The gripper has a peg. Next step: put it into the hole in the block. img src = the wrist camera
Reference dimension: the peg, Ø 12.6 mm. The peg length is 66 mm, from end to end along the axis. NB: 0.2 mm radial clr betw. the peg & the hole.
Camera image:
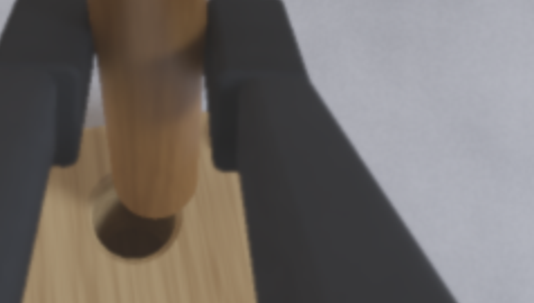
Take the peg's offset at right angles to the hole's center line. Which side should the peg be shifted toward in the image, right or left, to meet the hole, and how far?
Left, 3 mm

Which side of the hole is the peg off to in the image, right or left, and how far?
Right, 3 mm

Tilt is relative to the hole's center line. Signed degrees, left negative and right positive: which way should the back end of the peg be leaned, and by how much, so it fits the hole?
+2°

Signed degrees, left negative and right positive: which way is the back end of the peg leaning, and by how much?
-2°

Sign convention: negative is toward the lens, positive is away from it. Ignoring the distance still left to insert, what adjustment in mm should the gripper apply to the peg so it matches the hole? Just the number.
-3
